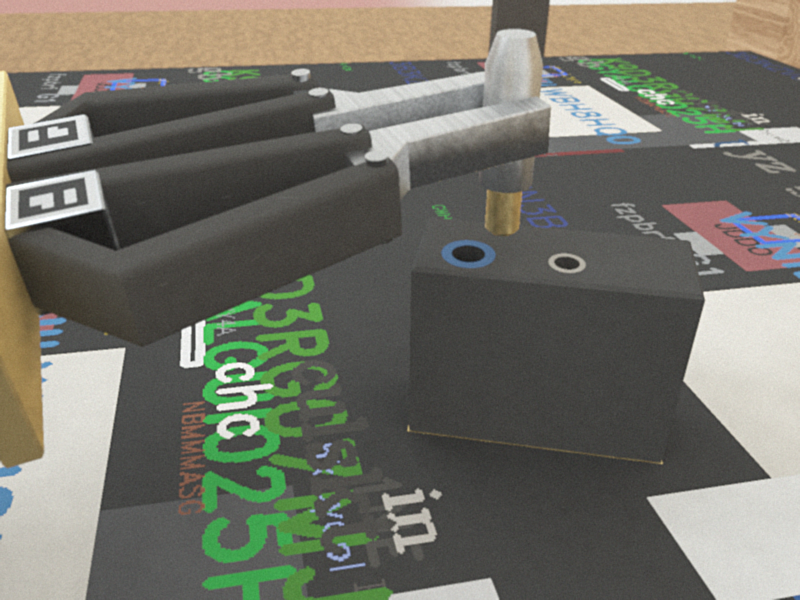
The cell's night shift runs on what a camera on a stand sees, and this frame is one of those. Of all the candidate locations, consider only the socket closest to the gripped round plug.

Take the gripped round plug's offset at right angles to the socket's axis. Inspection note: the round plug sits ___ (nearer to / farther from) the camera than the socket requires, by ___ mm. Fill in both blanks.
Farther from, 1 mm
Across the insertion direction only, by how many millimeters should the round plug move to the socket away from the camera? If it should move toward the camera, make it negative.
-1 mm
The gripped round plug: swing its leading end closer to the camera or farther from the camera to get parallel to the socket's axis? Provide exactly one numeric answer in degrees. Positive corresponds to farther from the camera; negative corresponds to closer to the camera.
2
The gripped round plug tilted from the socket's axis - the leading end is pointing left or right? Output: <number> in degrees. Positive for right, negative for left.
1
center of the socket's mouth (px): (468, 253)
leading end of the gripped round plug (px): (501, 231)
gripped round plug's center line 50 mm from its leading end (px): (515, 37)
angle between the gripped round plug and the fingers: 94°
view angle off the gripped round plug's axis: 63°
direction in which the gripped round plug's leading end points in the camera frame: [0.00, 0.85, 0.53]
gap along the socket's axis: 7 mm
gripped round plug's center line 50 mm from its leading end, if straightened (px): (518, 40)
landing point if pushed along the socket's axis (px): (499, 253)
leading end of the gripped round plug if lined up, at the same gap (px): (469, 231)
